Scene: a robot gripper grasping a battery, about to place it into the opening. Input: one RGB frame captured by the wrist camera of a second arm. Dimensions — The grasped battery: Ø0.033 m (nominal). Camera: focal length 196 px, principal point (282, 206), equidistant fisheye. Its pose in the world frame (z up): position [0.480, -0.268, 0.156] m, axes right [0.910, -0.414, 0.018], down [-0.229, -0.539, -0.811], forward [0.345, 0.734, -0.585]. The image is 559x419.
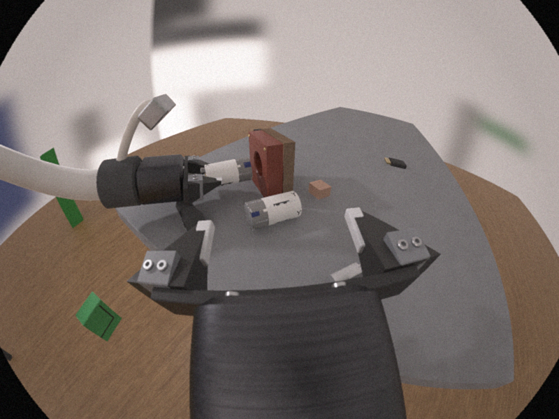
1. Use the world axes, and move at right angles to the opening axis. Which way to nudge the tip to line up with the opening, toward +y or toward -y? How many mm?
Can't tell exactly from this view: probably between 7.0 mm -y and 6.0 mm +y. A closer look or another angle would help.
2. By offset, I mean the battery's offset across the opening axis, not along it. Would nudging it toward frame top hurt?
No
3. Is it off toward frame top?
No
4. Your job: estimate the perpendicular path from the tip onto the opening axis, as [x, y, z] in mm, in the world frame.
[0.0, -0.1, 3.9]
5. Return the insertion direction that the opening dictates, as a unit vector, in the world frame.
[1.00, 0.00, 0.00]
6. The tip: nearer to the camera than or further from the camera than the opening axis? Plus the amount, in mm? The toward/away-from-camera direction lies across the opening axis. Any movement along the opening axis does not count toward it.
Hard to tell from this view: probably between 5.0 mm nearer and 17.0 mm further. A closer look or another angle would help.
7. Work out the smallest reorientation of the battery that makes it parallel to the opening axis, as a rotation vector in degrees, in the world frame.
[0, 0, 0]
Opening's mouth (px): (257, 164)
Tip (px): (249, 168)
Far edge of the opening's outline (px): (254, 165)
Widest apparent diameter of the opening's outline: 25 px
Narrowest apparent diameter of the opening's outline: 7 px
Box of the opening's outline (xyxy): [254, 152, 261, 176]
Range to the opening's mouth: 28.0 cm
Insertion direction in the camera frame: [0.91, -0.23, 0.34]
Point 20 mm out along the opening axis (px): (244, 166)
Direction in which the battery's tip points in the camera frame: [0.91, -0.23, 0.34]
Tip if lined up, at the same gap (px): (249, 165)
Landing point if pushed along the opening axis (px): (257, 166)
